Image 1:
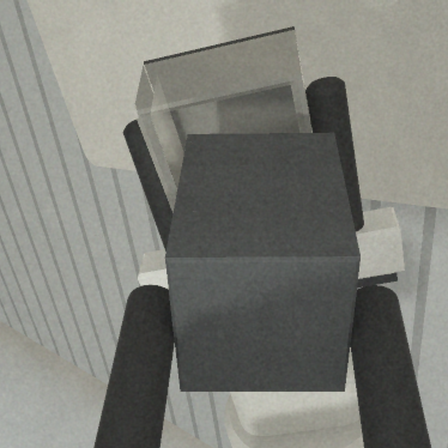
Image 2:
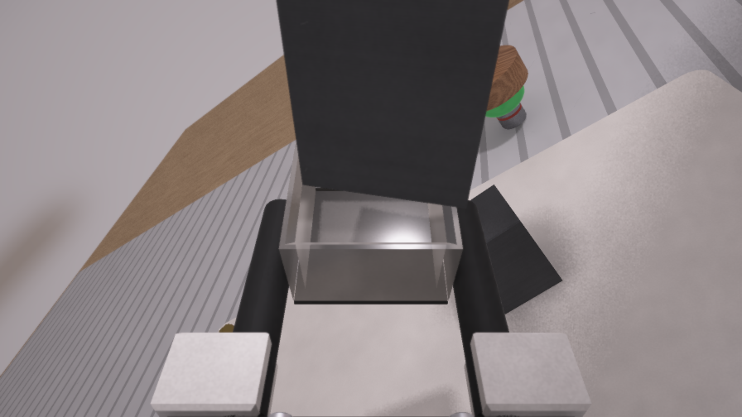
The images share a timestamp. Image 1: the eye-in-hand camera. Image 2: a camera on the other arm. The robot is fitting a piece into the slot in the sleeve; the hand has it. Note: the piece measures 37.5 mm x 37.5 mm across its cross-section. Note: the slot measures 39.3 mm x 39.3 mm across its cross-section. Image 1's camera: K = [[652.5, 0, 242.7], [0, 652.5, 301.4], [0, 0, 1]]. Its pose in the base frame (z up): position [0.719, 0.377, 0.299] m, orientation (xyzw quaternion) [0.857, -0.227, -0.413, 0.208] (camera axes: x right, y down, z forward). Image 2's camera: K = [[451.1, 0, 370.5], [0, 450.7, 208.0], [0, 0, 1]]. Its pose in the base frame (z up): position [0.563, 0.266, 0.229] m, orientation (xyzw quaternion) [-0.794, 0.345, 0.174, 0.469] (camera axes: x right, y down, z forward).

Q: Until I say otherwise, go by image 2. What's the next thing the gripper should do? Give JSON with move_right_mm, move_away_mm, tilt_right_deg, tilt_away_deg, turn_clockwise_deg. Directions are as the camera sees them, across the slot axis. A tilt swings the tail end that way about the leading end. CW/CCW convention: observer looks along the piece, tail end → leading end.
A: {"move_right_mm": -6.5, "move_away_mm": 2.0, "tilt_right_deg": 0, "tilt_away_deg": -6, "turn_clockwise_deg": -12}

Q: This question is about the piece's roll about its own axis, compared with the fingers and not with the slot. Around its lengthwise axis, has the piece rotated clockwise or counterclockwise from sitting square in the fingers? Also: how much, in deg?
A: 0°

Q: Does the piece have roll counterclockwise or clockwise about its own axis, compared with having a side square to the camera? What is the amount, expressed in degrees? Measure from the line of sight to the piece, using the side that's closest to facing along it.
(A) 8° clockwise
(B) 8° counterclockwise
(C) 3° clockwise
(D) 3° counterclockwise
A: A

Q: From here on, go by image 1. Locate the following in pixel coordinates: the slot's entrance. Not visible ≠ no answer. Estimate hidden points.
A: x=236, y=164

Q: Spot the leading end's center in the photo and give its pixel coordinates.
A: x=260, y=196

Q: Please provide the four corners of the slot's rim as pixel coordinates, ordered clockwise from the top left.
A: x=149, y=119, x=291, y=88, x=313, y=205, x=189, y=228

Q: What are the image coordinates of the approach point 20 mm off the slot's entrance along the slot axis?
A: x=236, y=206

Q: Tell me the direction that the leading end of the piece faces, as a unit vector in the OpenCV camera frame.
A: [0.01, -0.63, 0.77]

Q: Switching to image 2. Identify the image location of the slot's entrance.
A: x=370, y=181

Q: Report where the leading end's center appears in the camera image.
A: x=396, y=149

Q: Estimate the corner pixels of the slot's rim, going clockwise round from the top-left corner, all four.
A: x=307, y=134, x=434, y=134, x=448, y=238, x=293, y=237

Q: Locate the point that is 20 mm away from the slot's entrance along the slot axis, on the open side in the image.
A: x=370, y=126

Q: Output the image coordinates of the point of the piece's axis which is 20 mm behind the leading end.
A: x=399, y=77

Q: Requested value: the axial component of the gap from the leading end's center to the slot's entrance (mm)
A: 14.3

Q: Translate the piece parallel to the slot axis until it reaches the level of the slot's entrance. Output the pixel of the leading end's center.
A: x=394, y=187

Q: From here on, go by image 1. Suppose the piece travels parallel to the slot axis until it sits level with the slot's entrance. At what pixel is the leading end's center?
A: x=259, y=166
